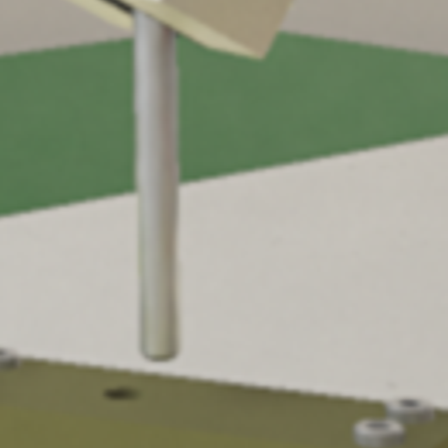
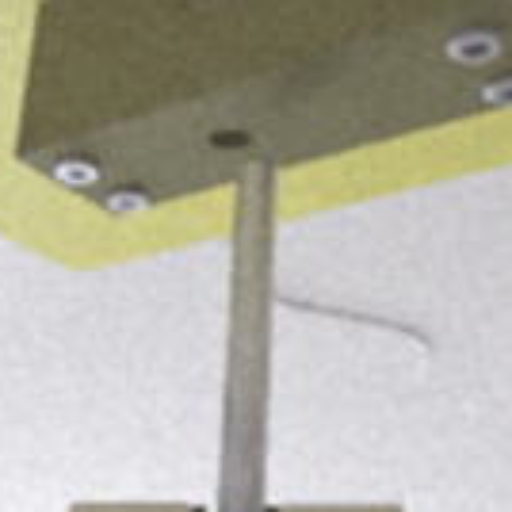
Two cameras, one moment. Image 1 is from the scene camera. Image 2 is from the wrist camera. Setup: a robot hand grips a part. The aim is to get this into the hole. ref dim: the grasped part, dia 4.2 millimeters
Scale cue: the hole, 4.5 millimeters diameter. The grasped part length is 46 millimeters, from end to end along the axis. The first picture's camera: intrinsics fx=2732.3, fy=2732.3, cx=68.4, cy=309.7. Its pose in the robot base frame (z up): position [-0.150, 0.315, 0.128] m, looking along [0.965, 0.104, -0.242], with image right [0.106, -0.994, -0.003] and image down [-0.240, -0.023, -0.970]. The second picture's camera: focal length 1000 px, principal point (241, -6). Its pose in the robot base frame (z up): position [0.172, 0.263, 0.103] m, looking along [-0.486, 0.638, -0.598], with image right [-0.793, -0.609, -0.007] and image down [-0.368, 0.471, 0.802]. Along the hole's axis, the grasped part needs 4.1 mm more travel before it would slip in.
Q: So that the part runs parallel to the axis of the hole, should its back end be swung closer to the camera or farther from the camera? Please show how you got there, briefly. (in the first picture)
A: If it were straight, the part would be seen about 75° from end-on
It's seen about 77° from end-on
Its back end leans 77 - 75 = 2° farther from the camera, so its tip points closer to the camera
Final answer: closer
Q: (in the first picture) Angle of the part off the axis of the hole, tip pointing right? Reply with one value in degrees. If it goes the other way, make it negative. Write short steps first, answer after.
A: Tip at (161, 358)
30 mm back along its center line: (155, 62)
If it were straight, that would be at (162, 63)
The difference has a component of 7.2 px left
At about 10.15 px/mm, that's 7.2 / 10.15 = 0.7 mm
Its back end leans asin(0.7 / 30) = 1° that way, so its tip points right
Final answer: 1
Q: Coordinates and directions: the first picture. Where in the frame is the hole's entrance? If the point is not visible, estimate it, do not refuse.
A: (124, 394)
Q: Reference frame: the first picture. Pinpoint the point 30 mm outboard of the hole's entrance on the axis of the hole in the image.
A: (125, 102)
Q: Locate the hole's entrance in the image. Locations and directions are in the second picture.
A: (229, 139)
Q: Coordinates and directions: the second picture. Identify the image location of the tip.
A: (258, 163)
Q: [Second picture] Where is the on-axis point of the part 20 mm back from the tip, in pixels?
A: (247, 366)
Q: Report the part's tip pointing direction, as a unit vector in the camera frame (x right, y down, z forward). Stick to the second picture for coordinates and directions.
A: [0.06, -0.80, 0.60]
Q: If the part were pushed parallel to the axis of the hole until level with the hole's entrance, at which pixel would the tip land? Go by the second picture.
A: (258, 128)
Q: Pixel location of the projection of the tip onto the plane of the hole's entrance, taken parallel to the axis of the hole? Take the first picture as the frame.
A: (160, 397)
